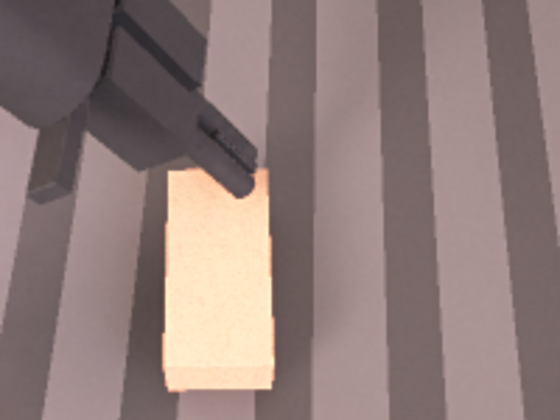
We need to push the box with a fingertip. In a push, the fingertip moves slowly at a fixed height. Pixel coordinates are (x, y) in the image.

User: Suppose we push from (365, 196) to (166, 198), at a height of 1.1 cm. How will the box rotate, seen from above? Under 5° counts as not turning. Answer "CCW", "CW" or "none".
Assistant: CCW
